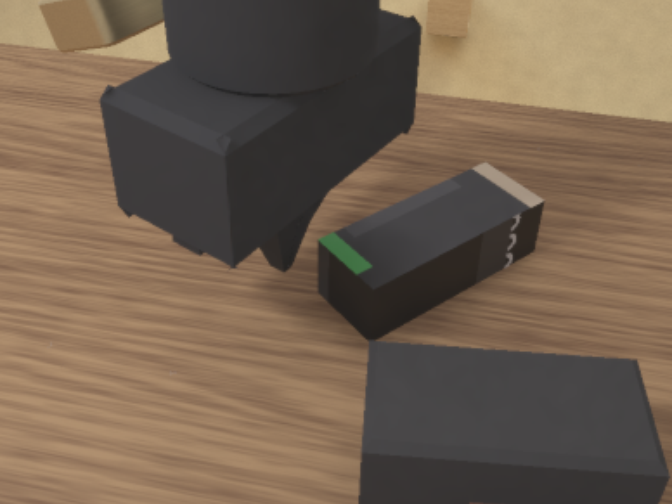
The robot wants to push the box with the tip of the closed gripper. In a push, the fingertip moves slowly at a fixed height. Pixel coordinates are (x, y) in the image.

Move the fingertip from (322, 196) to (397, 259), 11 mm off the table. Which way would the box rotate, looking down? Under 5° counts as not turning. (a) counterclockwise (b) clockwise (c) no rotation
a
